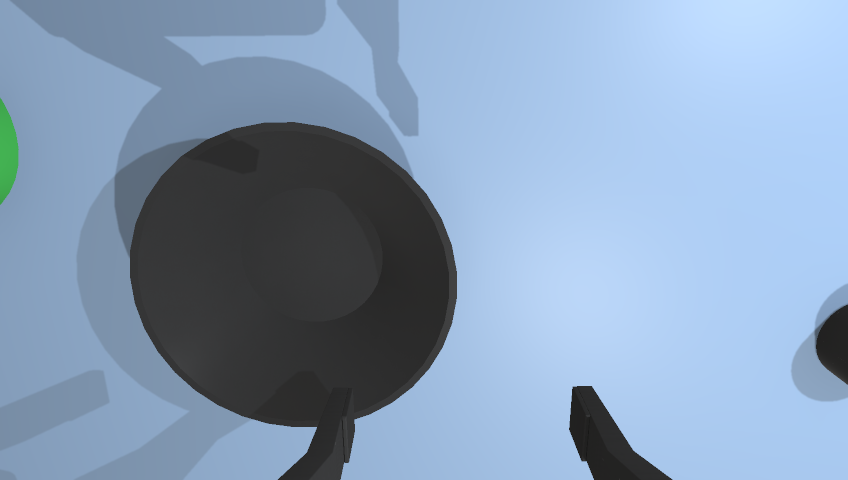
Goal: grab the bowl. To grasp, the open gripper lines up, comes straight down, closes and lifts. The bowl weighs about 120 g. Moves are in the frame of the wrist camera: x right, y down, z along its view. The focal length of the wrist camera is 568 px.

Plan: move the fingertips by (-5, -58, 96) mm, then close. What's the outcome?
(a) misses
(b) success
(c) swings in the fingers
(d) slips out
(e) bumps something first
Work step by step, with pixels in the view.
Open fingertips: (368, 221) and (505, 220)
Their height above the table: 25 mm
Way in: clear.
The fingers overlap it by 20 mm from their tips.
Width at the pads: 22 mm
Once gripped, the pads press on it about 25° from head-on.
Weight: about 120 g
Center of mass: (306, 267), 63 mm horizontally from the middle of where it's gripped
That's more twist than the pads can resist.
Answer: c
